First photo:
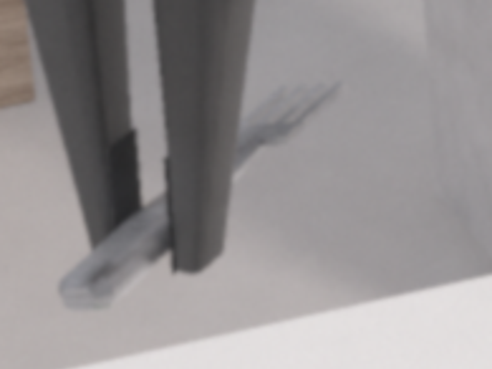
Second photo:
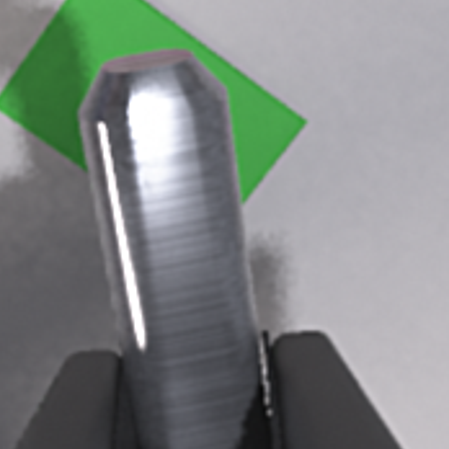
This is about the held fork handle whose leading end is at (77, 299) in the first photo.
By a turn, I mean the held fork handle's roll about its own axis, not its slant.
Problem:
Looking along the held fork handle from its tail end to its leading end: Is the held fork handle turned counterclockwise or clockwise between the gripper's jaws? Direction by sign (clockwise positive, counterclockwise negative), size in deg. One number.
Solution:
11
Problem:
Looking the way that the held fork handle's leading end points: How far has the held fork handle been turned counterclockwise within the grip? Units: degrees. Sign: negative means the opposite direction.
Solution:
-11
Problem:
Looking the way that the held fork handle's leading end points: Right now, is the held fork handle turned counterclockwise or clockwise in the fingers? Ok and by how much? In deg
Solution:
clockwise, 11°
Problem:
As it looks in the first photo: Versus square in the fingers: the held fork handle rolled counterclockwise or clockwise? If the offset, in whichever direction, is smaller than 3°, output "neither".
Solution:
counterclockwise
